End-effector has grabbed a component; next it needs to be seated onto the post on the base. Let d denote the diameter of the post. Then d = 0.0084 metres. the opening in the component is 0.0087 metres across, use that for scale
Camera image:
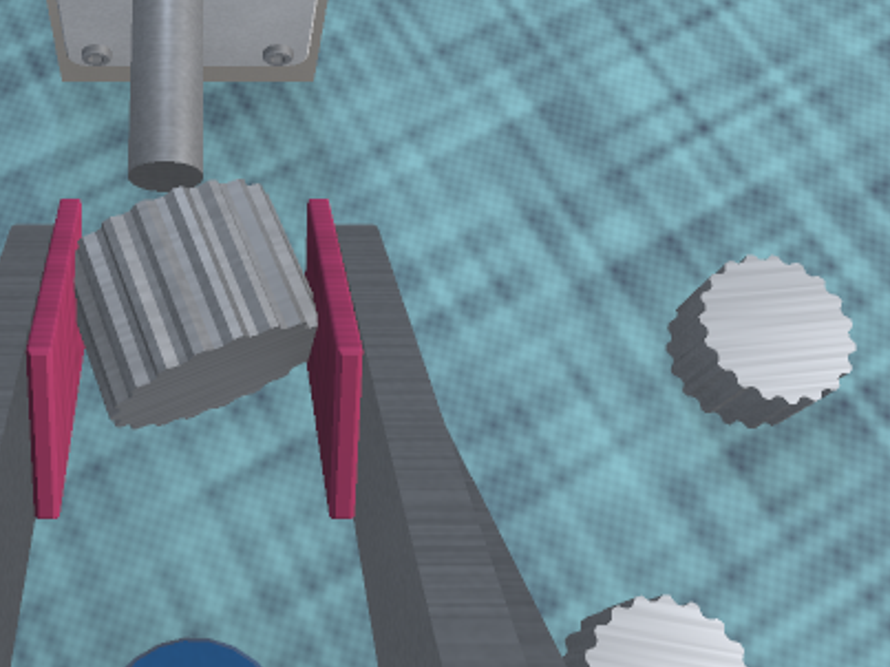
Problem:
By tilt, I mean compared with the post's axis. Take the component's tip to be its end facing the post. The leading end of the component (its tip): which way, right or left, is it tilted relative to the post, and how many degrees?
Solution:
Left, 21°
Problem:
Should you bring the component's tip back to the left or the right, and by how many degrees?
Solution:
The right, 21°
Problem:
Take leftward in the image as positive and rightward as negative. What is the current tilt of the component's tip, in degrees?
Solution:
21°
